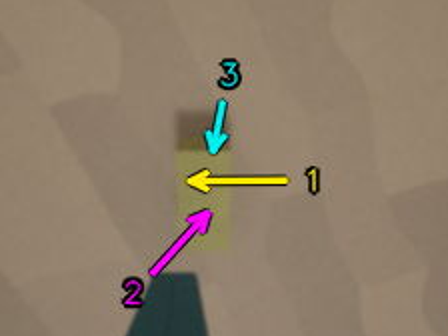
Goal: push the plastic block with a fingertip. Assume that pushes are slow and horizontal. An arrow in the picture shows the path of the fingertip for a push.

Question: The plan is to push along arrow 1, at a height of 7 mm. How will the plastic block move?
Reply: It slides, and turns counterclockwise by about 40° (seen from above).
